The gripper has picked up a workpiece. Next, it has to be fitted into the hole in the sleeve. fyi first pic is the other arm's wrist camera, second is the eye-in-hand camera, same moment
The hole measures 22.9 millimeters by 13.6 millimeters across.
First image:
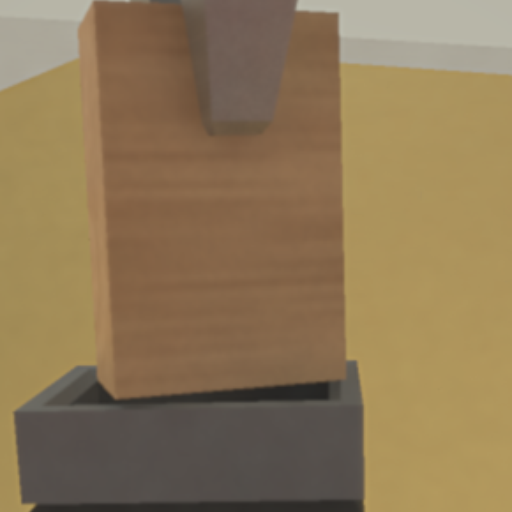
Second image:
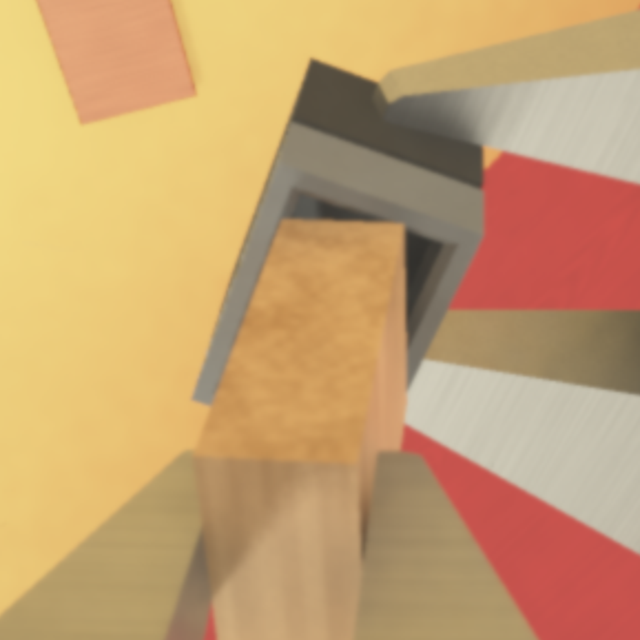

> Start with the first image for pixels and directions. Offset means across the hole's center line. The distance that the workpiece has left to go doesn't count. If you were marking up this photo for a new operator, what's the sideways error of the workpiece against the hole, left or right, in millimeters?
Right, 1.5 mm

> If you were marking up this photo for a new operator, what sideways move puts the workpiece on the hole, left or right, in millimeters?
Left, 1.5 mm

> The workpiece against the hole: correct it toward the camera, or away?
away

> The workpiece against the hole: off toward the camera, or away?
toward the camera

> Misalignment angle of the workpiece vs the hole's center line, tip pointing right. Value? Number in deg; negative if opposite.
0

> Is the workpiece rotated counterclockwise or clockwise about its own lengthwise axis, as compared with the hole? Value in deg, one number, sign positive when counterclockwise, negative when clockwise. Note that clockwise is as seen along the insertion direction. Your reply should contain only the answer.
22

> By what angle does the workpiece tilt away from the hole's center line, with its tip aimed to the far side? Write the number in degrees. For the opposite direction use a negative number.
-3

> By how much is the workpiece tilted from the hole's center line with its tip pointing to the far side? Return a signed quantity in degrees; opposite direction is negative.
-3
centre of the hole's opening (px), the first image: (203, 383)
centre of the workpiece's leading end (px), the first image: (219, 379)
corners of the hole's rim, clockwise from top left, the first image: (56, 403), (96, 370), (329, 365), (329, 397)
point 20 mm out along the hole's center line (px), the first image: (192, 157)
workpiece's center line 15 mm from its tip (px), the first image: (212, 209)
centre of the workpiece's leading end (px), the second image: (347, 315)
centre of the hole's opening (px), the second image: (330, 321)
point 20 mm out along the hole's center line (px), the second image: (302, 473)
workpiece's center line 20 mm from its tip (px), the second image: (310, 464)
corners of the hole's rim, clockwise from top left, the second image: (298, 198), (443, 249), (358, 430), (225, 388)
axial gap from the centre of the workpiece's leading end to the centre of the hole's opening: 0.6 mm
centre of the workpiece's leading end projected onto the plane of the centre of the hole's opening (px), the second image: (347, 312)
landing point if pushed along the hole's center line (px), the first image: (219, 385)

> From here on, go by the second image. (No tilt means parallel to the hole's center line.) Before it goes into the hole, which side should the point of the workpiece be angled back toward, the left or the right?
It should be angled back toward the left.

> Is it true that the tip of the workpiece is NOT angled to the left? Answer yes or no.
yes

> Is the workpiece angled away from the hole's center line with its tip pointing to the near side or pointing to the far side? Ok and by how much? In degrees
0 deg

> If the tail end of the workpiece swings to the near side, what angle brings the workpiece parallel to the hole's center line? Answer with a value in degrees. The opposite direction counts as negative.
0
